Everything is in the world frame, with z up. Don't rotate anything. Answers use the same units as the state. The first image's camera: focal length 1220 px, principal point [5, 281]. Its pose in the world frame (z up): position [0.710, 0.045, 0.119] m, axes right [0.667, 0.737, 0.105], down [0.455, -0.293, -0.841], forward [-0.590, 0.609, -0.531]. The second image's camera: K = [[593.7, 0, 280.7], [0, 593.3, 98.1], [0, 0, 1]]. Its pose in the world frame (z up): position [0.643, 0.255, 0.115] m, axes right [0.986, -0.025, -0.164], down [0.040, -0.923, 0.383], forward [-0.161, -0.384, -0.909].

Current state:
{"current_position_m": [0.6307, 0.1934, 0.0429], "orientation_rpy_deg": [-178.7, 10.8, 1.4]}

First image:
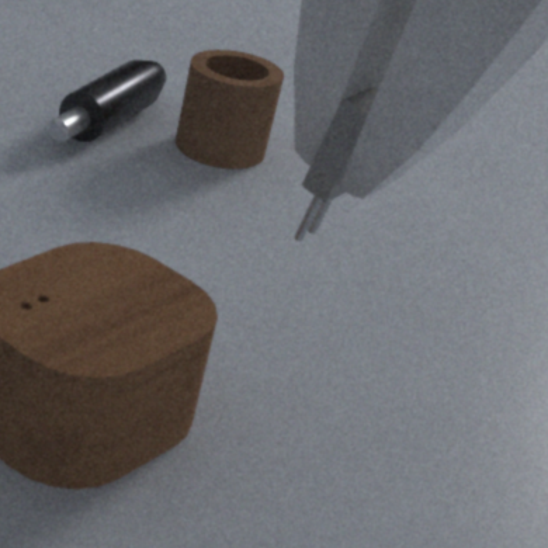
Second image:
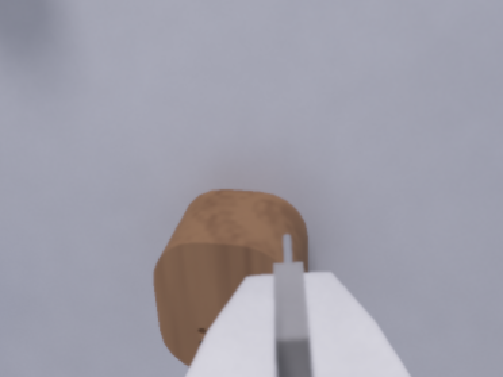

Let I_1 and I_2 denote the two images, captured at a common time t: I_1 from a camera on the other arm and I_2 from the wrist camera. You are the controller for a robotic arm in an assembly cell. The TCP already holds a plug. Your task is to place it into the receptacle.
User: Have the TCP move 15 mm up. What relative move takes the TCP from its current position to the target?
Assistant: [0.0000, 0.0000, 0.0150]
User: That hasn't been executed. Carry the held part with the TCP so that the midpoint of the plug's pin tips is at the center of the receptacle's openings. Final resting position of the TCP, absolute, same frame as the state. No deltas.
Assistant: [0.6095, 0.1587, 0.0315]
